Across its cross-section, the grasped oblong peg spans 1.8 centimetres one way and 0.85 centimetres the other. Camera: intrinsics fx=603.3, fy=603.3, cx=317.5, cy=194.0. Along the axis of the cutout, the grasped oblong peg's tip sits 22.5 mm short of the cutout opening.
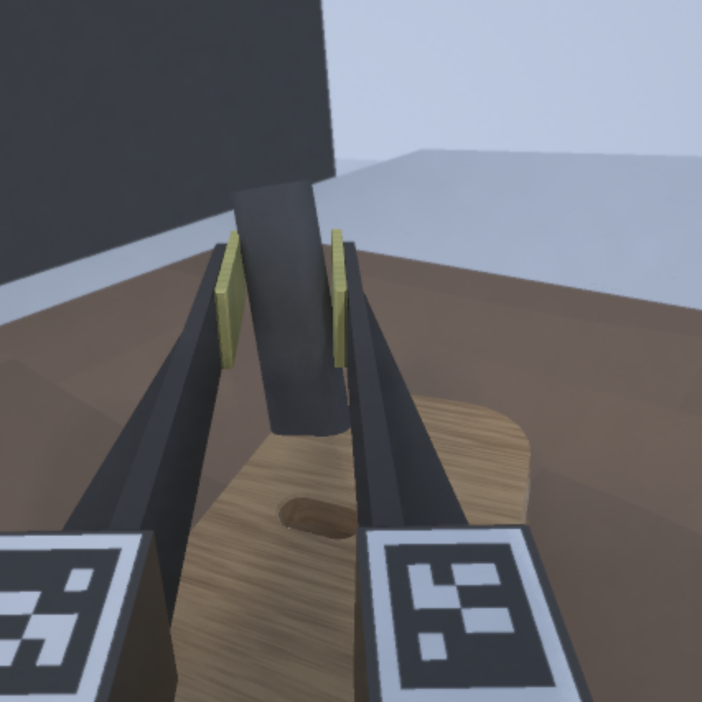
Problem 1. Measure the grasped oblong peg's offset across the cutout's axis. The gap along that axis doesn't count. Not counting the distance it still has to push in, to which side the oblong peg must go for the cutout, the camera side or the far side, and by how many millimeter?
To the far side, 1.3 mm.
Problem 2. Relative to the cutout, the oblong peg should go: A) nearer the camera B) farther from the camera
B
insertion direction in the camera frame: [0.09, 0.97, 0.21]
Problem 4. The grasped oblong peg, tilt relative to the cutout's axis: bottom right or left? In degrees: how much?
right, 4°
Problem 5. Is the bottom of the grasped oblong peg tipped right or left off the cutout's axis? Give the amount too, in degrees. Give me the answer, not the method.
right, 4°
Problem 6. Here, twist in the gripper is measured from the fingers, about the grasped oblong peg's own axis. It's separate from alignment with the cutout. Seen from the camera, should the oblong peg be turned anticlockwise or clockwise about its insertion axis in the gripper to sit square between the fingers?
Anticlockwise
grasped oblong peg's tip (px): x=310, y=426
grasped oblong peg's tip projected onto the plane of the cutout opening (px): x=320, y=519
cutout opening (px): x=319, y=514
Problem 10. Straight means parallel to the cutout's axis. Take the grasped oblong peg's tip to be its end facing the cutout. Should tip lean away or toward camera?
away
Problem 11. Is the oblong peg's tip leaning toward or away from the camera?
It's leaning toward the camera.
